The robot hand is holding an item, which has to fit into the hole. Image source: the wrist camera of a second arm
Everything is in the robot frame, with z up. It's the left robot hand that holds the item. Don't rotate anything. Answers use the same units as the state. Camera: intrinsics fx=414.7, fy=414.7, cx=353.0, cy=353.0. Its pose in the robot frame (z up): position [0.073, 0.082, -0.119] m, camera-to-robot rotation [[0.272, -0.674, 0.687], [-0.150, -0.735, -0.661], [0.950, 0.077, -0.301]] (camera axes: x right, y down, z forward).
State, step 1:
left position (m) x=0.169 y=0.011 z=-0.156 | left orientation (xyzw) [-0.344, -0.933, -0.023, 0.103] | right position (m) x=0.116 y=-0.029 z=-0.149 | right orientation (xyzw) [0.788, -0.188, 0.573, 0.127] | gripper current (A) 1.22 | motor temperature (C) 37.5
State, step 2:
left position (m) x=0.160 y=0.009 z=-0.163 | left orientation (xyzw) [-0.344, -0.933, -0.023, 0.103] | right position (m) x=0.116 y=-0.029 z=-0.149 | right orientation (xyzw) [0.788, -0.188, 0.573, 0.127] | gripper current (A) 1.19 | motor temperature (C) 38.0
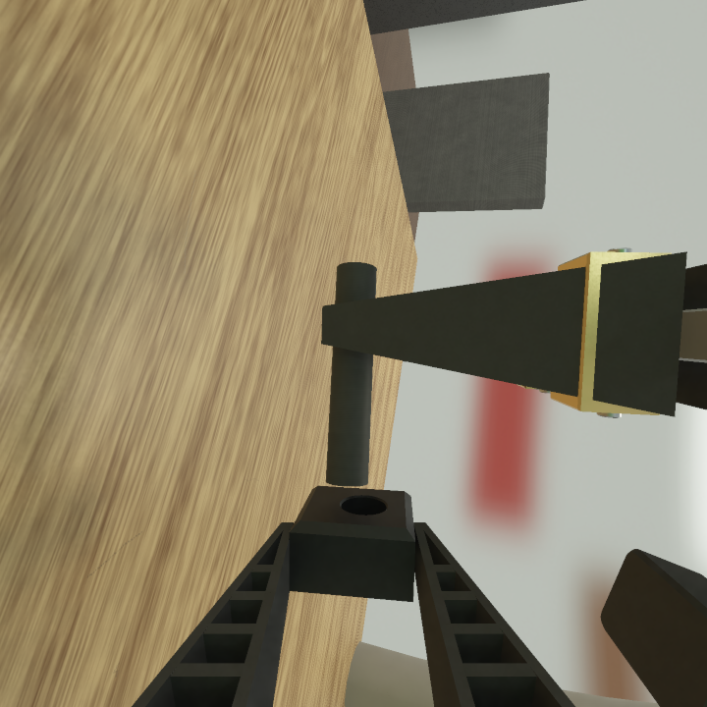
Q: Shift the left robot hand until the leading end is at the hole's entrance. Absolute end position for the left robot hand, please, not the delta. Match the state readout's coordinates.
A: x=0.157 y=0.005 z=-0.158

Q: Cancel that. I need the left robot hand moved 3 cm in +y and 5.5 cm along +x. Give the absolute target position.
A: x=0.215 y=0.039 z=-0.163

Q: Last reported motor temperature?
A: 38.0 C
